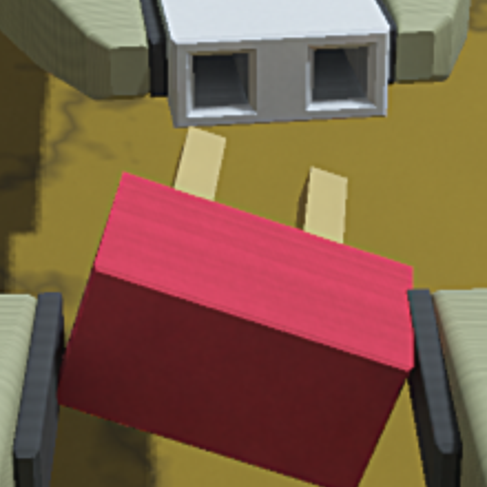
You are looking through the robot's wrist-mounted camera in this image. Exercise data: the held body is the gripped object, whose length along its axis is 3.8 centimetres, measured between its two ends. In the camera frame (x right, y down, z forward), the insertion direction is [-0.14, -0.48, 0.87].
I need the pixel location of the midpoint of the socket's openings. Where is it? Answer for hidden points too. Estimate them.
(282, 79)
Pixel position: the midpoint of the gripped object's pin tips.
(262, 168)
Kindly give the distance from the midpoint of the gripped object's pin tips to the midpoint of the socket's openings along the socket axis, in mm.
12.4 mm
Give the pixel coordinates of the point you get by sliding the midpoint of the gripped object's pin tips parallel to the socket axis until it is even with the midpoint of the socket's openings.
(245, 115)
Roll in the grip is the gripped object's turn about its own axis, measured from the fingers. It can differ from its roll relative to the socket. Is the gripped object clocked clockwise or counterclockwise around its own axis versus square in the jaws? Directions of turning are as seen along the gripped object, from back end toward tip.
Clockwise
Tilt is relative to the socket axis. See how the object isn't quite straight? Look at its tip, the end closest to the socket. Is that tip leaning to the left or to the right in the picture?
Right
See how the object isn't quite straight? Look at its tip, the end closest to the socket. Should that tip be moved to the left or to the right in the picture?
Left
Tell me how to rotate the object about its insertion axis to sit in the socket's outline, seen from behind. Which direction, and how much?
Counterclockwise, 18 degrees
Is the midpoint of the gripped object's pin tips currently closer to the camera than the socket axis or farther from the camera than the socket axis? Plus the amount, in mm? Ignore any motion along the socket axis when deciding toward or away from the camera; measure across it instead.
Farther, 2.3 mm
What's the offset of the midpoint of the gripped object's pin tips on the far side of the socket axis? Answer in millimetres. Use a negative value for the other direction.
2.3
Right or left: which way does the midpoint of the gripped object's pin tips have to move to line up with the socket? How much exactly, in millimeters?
Right, 4.6 mm
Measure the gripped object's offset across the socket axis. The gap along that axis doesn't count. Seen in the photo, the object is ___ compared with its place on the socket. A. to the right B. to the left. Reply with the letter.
B
